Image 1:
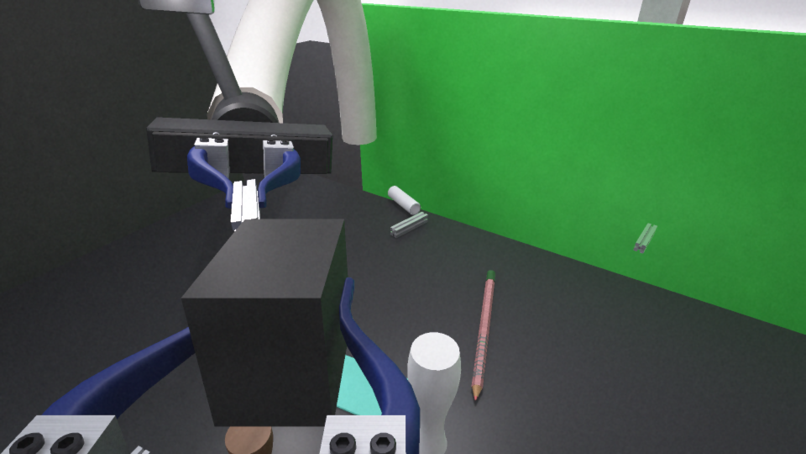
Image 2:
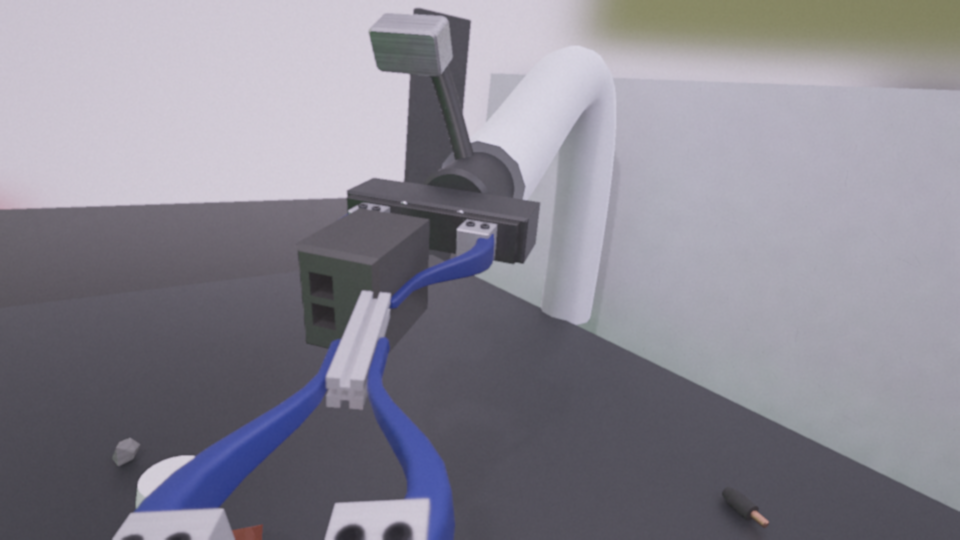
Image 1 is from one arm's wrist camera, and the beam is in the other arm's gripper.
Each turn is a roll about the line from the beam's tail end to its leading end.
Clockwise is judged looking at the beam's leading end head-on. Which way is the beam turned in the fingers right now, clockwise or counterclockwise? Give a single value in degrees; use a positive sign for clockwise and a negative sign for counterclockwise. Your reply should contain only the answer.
-9.4
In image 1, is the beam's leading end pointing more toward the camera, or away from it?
Toward
